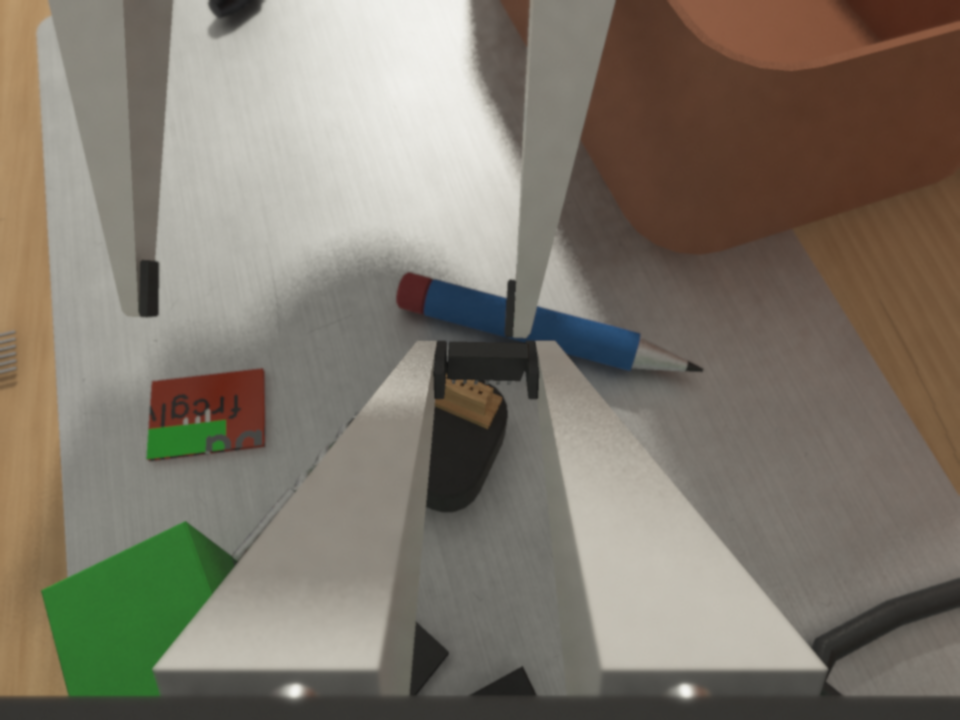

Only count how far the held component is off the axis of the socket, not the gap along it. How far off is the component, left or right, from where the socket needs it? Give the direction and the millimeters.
5.7 mm right
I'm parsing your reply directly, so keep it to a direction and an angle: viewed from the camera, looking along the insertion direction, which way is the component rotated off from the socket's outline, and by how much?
counterclockwise 25°
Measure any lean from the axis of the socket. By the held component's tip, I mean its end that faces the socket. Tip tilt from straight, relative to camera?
8° away from the camera.
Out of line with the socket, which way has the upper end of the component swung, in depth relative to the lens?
Toward the lens
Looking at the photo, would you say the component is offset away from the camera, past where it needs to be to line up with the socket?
No
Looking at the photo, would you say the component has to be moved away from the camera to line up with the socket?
Yes
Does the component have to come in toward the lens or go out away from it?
out
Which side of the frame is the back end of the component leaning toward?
Right
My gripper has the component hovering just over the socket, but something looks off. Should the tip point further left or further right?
Further right.
